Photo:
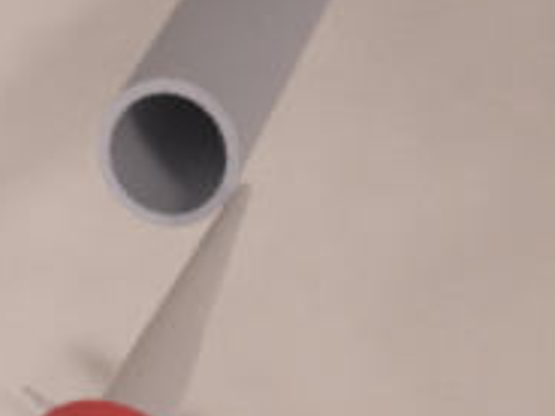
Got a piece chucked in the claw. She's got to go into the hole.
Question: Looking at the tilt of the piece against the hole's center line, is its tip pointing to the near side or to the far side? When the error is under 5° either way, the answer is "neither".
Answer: neither
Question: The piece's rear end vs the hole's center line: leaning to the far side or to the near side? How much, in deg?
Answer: Far side, 3°
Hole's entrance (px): (167, 155)
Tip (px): (243, 189)
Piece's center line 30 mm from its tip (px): (172, 340)
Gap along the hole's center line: 2.4 mm
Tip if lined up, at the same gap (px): (161, 165)
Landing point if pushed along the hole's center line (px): (248, 180)
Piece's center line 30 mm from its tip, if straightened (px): (173, 327)
